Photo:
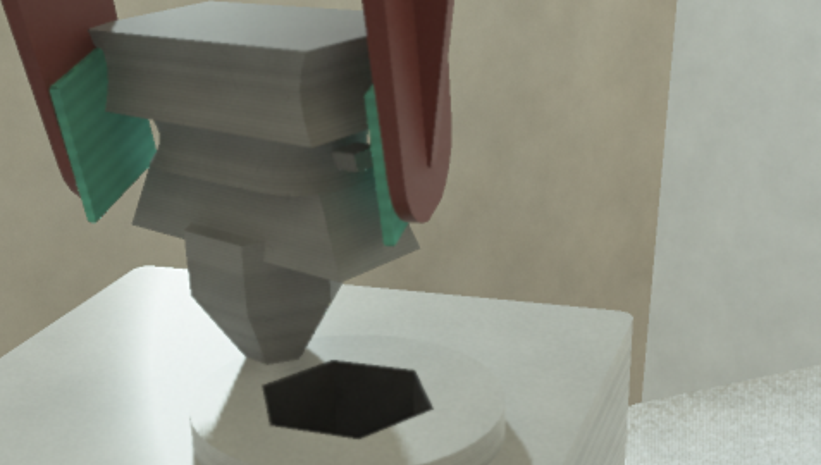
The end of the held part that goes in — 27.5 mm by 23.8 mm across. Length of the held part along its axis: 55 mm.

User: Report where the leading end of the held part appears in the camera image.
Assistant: [276, 351]

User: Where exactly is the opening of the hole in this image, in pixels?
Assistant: [345, 396]

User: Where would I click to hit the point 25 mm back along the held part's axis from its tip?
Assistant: [265, 211]

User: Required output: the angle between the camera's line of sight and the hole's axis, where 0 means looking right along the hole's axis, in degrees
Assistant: 64

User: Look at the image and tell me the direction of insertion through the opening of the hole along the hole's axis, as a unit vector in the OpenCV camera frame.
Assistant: [0.08, 0.91, 0.40]

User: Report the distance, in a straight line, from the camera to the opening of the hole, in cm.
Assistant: 19.1 cm

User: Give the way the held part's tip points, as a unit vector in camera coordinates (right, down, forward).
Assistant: [0.08, 0.91, 0.40]

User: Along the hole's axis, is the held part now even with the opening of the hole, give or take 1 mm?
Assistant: Yes

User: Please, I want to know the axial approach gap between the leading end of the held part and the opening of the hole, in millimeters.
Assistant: 0

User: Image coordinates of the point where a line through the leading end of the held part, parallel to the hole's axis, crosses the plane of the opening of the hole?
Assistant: [276, 352]

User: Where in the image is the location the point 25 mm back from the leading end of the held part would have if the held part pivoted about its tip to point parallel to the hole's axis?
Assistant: [265, 211]

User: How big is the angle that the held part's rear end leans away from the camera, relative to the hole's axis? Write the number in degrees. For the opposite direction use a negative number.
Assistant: 0

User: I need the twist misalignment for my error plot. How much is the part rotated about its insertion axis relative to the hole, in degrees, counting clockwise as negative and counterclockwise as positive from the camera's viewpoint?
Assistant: -21°

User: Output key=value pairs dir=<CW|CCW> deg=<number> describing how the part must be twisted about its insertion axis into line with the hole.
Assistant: dir=CCW deg=21

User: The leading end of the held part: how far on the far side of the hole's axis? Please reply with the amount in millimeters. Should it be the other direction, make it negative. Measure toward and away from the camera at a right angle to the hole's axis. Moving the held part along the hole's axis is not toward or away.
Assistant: 19

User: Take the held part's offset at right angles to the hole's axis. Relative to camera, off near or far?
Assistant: Far

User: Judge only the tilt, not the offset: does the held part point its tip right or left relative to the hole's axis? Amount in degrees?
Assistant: 0 degrees

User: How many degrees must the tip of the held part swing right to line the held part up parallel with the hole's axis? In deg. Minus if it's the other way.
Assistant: 0
